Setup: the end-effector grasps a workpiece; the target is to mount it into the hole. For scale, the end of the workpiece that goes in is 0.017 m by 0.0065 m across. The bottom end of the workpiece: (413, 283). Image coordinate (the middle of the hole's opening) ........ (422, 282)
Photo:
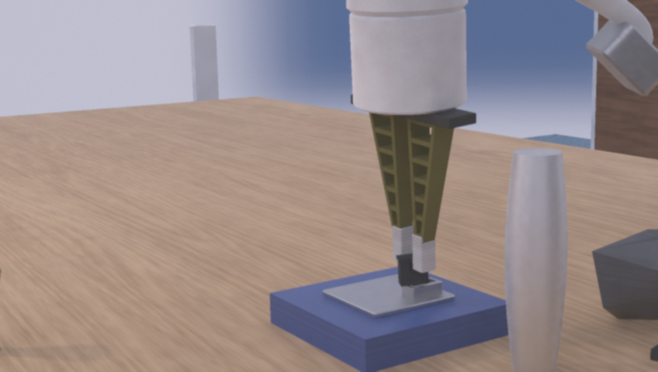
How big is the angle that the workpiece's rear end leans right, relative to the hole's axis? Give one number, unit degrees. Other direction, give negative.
-1
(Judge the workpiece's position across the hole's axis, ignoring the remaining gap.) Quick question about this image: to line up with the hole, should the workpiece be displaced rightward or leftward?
It should be displaced rightward.
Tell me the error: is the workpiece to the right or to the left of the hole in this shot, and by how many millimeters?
To the left, 5.1 millimeters
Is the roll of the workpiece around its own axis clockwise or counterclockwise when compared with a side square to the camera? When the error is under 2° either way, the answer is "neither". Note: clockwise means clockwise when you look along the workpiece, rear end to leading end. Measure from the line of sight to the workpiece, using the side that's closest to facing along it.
counterclockwise
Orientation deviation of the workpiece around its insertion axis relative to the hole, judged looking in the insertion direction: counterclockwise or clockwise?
clockwise
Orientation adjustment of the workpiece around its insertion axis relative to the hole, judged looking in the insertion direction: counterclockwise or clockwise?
counterclockwise
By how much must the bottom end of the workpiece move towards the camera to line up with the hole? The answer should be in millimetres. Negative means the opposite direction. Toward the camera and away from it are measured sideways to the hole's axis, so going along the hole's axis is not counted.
-6.7
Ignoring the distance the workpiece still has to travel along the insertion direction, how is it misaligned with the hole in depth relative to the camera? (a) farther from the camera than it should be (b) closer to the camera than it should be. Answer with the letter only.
b
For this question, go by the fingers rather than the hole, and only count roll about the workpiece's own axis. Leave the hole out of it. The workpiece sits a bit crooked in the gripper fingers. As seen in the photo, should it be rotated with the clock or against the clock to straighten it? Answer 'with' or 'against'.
against
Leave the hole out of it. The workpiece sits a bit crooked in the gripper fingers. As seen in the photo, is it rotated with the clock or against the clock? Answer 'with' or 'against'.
with
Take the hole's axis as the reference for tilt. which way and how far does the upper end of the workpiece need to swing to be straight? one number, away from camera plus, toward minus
+6°
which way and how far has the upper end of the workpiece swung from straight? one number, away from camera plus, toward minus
-6°
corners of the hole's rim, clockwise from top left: (406, 283), (429, 278), (437, 281), (414, 286)
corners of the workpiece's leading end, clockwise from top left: (398, 282), (425, 279), (428, 283), (400, 287)
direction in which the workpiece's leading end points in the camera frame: [0.05, 0.96, 0.28]
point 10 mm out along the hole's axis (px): (421, 266)
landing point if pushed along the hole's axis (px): (413, 285)
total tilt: 6°
